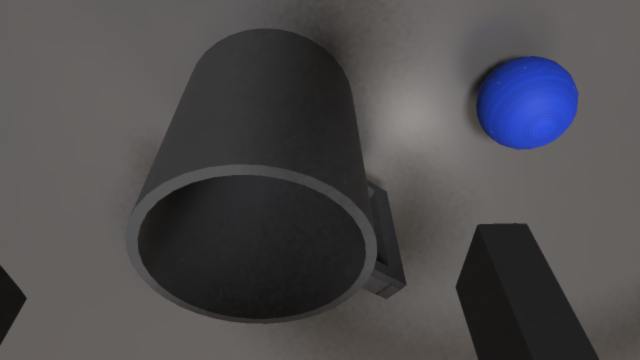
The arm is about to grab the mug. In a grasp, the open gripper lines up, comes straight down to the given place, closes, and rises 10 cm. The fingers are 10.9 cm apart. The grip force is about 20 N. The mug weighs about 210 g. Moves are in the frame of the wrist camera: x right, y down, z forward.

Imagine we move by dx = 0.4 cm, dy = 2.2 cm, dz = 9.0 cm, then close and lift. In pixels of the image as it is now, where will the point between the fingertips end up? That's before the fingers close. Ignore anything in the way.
(284, 269)

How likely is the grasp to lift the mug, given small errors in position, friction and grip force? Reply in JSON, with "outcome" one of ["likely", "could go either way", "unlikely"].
{"outcome": "unlikely"}

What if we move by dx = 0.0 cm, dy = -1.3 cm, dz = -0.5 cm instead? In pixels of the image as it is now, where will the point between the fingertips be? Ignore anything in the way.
(233, 204)

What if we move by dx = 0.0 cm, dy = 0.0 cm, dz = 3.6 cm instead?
(258, 238)

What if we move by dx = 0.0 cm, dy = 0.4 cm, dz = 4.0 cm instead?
(260, 246)

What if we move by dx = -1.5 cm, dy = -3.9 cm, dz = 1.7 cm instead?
(195, 109)

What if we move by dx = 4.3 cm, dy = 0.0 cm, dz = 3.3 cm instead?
(392, 239)
